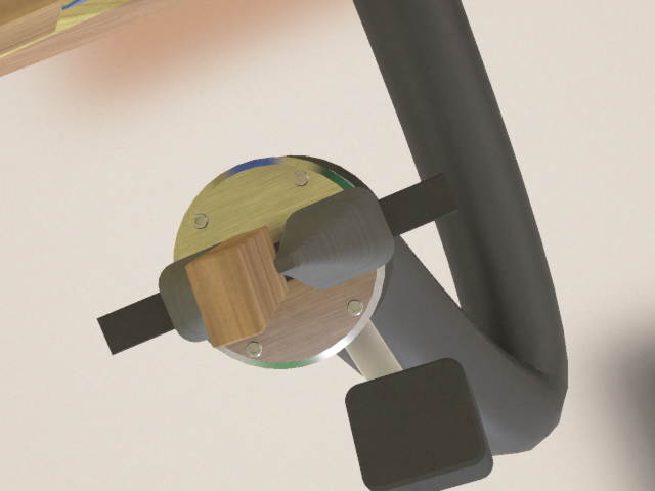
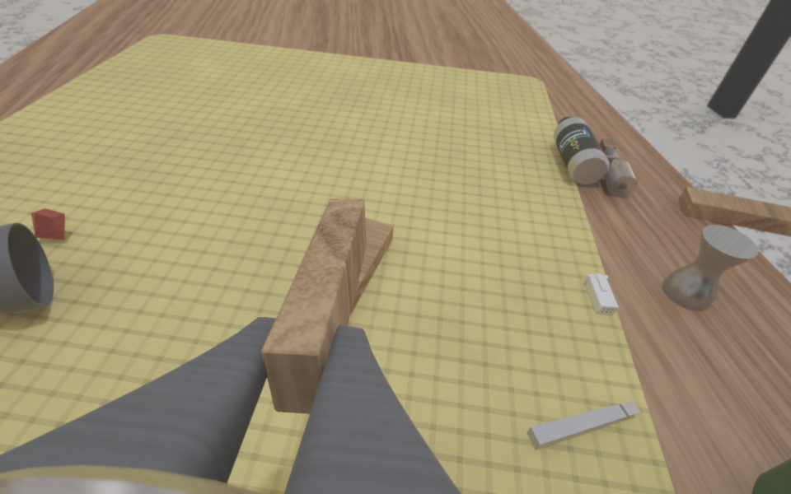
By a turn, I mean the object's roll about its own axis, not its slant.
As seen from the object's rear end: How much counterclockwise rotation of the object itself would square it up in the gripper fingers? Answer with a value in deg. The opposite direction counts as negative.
-5
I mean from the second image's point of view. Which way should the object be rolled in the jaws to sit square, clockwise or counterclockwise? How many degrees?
5 degrees clockwise
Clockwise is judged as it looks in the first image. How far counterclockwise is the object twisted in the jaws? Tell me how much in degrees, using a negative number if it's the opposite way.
-5
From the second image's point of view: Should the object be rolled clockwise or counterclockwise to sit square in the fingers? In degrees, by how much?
5 degrees clockwise
